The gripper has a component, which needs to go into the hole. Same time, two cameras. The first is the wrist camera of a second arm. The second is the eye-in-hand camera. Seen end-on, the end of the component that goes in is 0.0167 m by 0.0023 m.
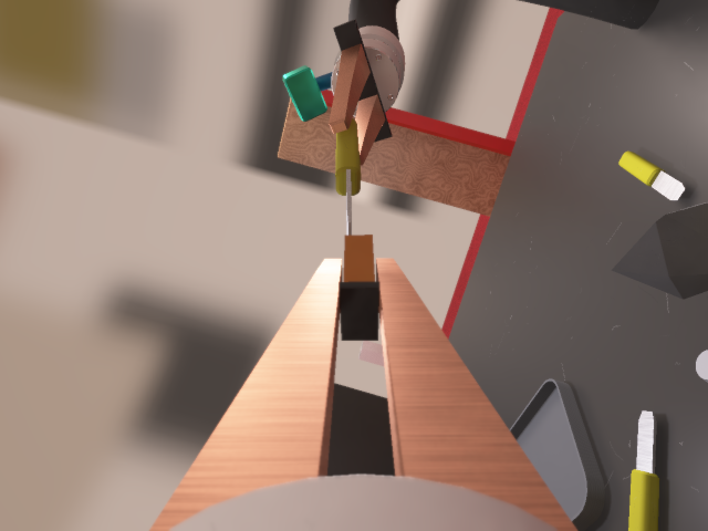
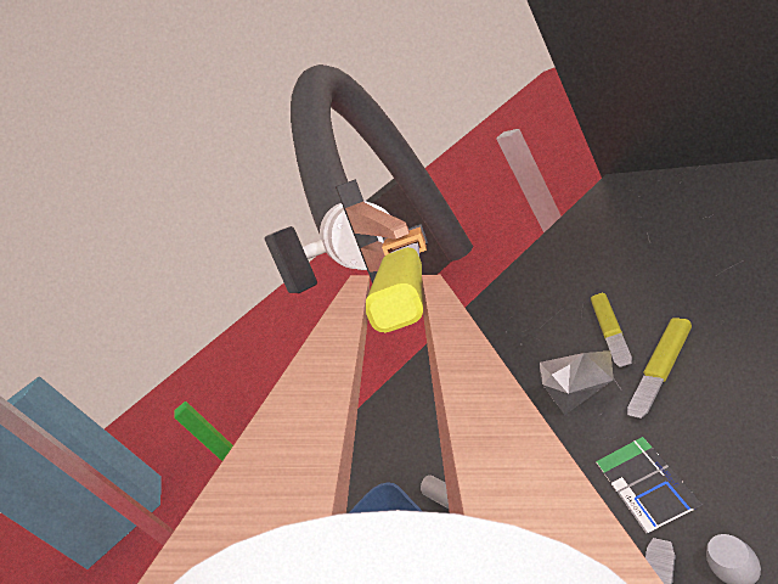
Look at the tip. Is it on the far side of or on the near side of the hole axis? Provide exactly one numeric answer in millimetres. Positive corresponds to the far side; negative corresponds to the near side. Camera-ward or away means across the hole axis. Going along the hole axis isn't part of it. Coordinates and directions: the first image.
2.6

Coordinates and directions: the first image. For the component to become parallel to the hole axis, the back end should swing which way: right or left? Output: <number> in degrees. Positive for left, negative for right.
-1.5

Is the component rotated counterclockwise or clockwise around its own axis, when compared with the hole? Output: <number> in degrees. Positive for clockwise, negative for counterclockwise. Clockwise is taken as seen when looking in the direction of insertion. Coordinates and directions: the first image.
-1.5

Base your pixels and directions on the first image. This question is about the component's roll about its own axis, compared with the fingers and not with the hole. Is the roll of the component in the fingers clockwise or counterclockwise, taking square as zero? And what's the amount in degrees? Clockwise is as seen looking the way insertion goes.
counterclockwise, 20.7°

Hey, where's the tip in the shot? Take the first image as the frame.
(349, 232)

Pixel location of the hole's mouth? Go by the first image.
(358, 259)

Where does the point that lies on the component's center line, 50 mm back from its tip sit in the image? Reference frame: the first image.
(348, 179)

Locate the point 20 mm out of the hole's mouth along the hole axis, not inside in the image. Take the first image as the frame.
(358, 231)

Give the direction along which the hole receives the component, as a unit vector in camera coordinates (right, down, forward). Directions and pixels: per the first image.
[0.00, 0.65, -0.76]

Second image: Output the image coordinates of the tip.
(404, 247)

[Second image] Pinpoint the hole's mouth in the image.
(404, 248)

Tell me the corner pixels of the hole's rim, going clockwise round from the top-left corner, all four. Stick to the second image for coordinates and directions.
(387, 249), (418, 238), (421, 247), (390, 258)

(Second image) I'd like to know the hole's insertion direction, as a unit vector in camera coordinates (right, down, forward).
[0.06, -0.28, 0.96]

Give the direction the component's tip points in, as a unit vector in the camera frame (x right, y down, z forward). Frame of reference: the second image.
[0.06, -0.26, 0.96]

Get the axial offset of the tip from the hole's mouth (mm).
22.8 mm

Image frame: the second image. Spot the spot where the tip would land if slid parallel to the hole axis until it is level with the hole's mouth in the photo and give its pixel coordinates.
(405, 240)

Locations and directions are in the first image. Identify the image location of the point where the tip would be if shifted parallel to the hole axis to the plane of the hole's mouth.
(348, 264)
